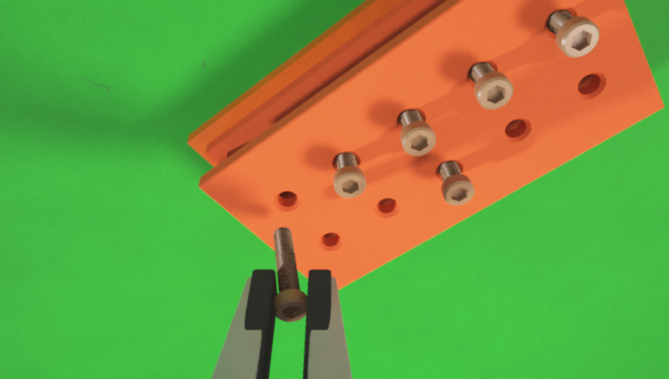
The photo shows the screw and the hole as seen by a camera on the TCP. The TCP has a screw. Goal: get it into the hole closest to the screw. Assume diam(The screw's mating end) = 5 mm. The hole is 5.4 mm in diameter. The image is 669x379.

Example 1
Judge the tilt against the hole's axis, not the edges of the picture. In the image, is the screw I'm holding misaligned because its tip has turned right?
No
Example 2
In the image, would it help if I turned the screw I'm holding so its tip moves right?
Yes
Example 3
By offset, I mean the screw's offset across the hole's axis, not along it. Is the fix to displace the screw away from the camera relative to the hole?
No
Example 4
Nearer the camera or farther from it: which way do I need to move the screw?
Nearer the camera.
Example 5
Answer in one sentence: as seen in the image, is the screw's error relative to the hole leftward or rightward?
Its error is leftward.
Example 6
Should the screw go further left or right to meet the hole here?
right
